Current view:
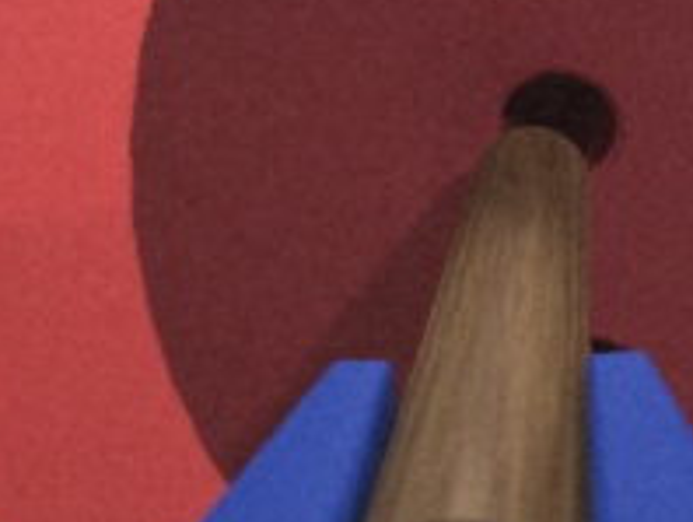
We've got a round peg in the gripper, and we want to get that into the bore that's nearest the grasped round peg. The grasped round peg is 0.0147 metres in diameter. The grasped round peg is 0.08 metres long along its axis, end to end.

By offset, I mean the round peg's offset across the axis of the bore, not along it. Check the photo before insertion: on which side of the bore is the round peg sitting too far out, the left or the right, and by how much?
The left, 2.9 mm
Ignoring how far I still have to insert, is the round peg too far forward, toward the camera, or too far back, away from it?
It's too far back.
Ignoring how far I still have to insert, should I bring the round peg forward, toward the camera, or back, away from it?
I should bring it forward.
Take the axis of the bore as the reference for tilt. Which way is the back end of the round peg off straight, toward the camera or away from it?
Toward the camera, by 9°.
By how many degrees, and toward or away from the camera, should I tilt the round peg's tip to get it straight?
9 degrees, toward the camera.
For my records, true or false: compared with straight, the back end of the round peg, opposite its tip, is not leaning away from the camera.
True
